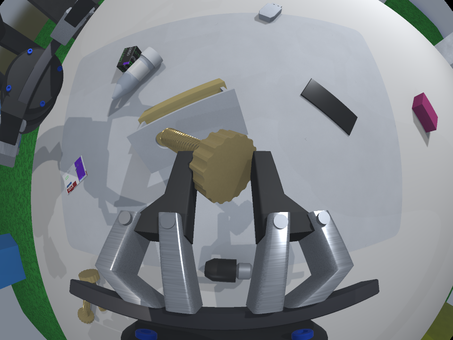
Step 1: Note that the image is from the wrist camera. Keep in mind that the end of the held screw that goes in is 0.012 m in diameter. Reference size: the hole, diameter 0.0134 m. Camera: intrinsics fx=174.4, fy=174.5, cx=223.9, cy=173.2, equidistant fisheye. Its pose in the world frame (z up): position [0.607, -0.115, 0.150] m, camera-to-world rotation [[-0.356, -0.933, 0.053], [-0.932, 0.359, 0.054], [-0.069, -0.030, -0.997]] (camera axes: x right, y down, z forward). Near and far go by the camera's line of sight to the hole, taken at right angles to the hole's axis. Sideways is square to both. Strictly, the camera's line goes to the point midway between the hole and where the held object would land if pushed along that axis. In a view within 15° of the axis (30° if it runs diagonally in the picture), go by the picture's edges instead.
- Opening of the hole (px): (164, 140)
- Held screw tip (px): (168, 136)
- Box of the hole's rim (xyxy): [155, 131, 174, 148]
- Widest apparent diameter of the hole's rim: 19 px
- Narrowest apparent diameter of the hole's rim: 17 px
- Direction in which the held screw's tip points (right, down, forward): [-0.66, -0.38, 0.64]
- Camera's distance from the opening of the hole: 12.4 cm
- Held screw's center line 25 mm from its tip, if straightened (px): (164, 157)
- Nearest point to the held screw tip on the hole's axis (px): (163, 146)
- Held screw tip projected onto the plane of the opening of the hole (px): (169, 130)
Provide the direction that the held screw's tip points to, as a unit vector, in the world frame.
[0.63, 0.52, -0.58]
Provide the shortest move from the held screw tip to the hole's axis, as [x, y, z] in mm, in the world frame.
[-3.6, 6.2, -3.2]
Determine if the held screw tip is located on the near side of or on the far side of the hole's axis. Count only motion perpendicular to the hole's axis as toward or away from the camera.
Near side
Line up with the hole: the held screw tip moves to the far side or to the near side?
Far side
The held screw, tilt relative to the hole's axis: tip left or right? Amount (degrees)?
27° left
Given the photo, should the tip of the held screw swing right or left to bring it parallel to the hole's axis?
Right
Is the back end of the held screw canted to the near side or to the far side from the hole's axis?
Near side
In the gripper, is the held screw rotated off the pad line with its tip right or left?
Left
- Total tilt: 31°
